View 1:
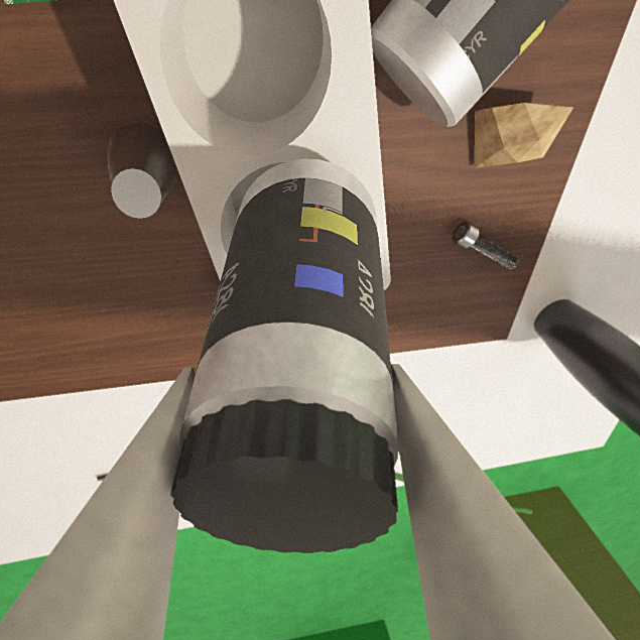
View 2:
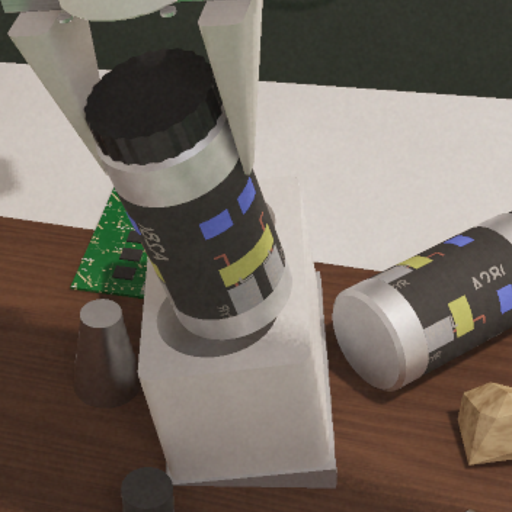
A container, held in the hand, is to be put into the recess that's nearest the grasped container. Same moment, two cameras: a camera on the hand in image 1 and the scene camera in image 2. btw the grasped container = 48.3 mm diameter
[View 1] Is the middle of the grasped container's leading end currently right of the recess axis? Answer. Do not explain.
Yes
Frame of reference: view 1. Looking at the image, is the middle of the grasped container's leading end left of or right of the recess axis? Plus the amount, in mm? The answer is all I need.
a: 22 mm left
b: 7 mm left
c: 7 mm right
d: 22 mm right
c
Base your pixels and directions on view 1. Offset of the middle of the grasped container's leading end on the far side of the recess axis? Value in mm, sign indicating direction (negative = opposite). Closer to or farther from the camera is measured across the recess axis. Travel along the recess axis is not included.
-5
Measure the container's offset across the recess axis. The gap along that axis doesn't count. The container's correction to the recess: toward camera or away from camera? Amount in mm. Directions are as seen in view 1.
Away from camera, 5 mm.
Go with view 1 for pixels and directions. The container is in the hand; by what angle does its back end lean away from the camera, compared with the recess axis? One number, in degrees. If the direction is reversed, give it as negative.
+6.7
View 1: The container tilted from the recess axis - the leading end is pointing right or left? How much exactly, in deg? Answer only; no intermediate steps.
Right, 4.8 degrees
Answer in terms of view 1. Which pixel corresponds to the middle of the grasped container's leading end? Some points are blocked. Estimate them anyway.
[306, 226]
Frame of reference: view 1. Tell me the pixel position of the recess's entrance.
[287, 233]
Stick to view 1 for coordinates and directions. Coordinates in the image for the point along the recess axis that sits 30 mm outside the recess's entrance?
[287, 275]
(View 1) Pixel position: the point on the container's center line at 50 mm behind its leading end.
[298, 322]
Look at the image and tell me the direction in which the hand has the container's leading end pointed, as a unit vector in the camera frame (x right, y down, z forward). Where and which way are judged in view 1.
[0.08, -0.78, 0.62]
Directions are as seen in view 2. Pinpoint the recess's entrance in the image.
[217, 312]
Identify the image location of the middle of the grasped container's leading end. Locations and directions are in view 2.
[234, 294]
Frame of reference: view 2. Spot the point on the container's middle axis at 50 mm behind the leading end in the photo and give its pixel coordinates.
[197, 208]
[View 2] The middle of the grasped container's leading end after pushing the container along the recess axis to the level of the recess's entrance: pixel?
[236, 304]
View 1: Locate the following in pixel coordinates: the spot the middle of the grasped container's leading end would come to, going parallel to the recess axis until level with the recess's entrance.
[306, 220]
